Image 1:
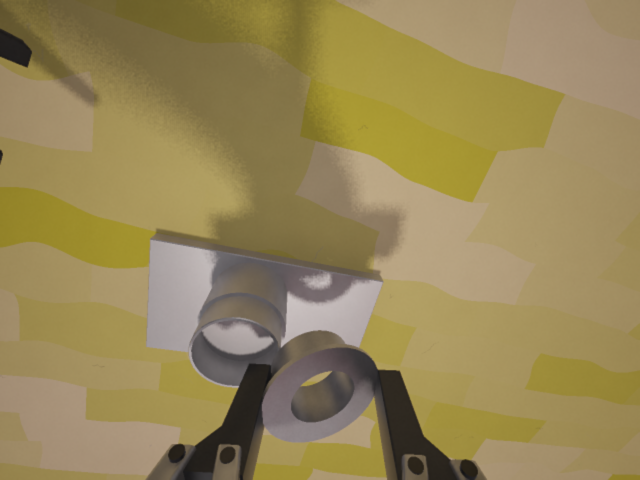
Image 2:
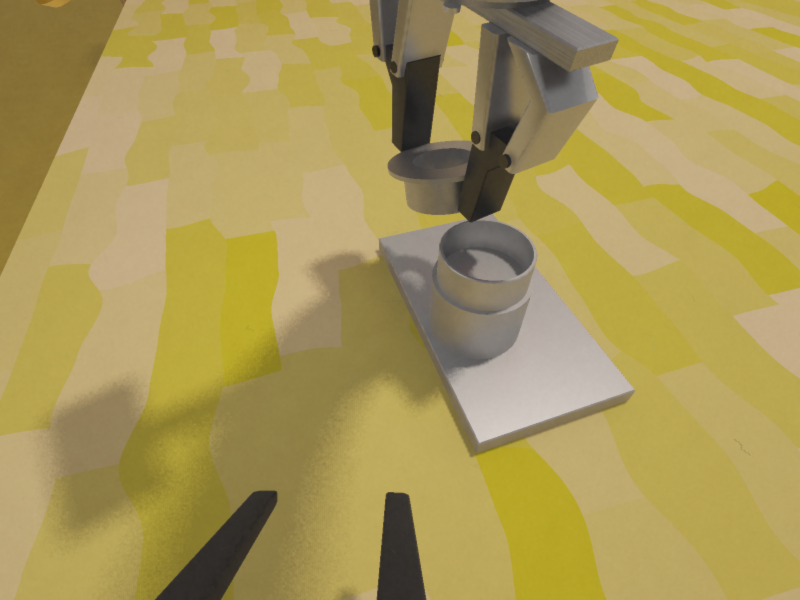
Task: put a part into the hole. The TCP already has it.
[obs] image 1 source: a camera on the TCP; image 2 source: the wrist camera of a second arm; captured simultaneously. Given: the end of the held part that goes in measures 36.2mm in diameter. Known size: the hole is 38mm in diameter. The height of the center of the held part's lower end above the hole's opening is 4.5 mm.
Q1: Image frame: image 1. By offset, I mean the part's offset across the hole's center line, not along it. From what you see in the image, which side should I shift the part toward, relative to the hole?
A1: The left
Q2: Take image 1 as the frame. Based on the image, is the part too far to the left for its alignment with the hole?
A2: No
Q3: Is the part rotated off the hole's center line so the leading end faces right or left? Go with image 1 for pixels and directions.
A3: left
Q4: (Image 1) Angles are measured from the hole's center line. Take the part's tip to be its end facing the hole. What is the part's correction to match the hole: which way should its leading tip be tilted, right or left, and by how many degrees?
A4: Right, 13.7 degrees
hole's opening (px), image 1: x=234, y=354
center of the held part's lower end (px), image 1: x=310, y=363
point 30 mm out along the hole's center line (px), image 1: x=218, y=418
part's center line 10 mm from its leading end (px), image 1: x=317, y=381
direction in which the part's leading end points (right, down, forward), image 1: [-0.31, -0.36, 0.88]
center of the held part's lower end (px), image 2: x=445, y=197
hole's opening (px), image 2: x=487, y=248
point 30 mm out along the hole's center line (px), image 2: x=499, y=186
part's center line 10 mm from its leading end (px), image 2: x=444, y=176
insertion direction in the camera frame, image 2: [0.00, 0.68, 0.74]
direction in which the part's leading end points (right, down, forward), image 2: [0.13, 0.81, 0.58]
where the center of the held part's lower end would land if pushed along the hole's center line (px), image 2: x=445, y=205
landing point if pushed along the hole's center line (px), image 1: x=310, y=356
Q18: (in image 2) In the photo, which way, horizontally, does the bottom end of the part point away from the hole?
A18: Right
